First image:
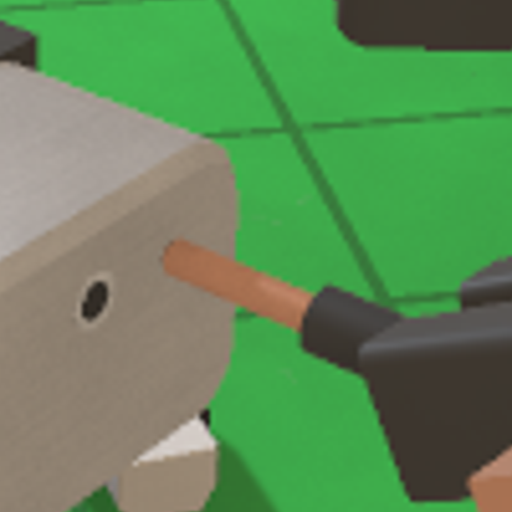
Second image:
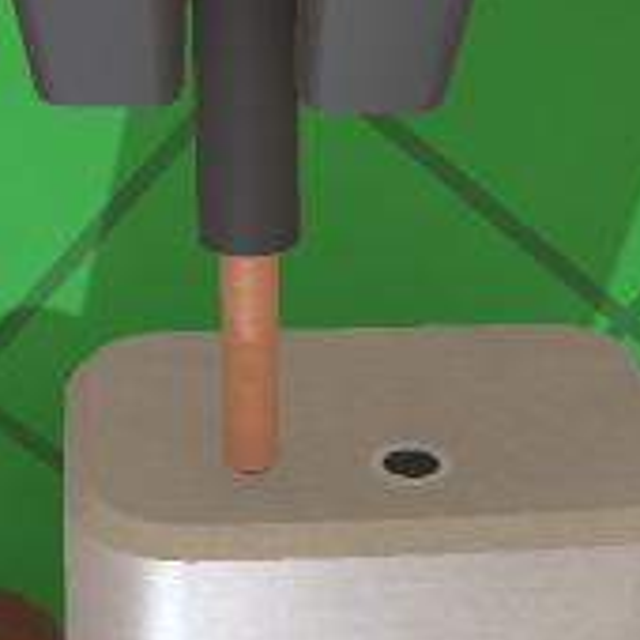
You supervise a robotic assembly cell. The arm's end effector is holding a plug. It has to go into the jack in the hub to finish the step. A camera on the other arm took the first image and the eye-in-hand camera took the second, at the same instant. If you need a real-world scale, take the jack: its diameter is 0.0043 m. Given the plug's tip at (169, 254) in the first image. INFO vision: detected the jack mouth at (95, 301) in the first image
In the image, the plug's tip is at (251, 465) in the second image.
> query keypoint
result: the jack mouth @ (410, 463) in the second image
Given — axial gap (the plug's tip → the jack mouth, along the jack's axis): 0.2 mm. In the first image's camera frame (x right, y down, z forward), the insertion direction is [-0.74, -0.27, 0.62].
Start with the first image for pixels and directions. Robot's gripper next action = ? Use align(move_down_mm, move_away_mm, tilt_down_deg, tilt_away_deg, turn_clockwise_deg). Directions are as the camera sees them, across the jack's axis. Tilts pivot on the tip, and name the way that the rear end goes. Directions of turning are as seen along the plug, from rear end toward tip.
align(7.3, -9.2, 0, -3, 0)
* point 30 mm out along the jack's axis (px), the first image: (348, 417)
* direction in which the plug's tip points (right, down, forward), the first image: [-0.76, -0.28, 0.59]
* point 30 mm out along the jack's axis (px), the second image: (435, 76)
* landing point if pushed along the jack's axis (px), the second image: (251, 467)
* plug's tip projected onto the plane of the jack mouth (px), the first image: (168, 253)
